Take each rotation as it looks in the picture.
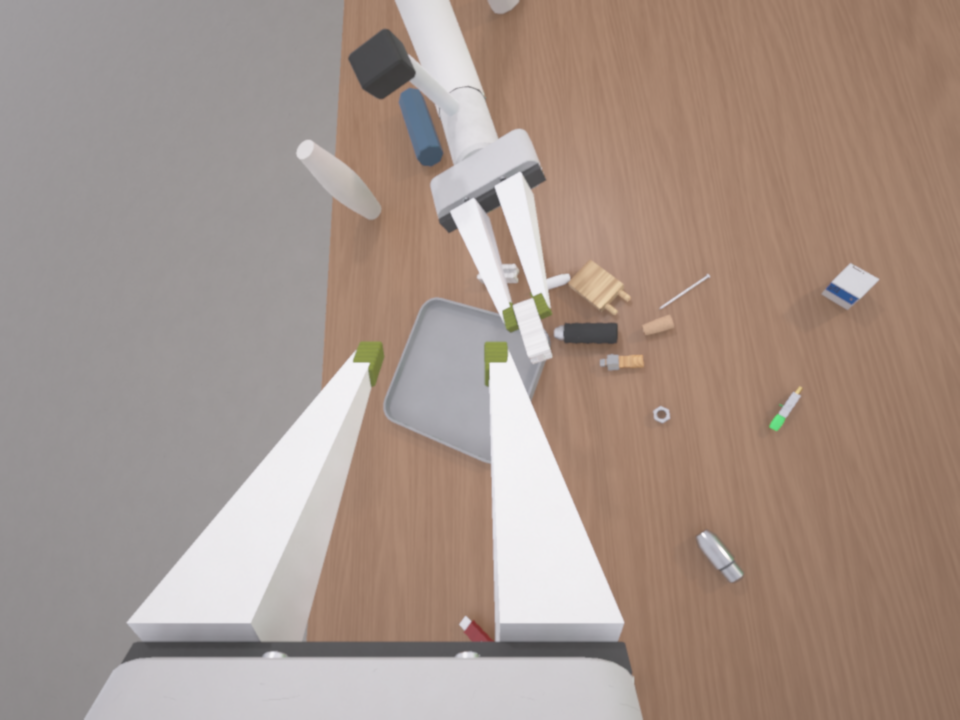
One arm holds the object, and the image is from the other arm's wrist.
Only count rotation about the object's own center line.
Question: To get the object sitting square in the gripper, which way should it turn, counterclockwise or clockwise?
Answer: counterclockwise
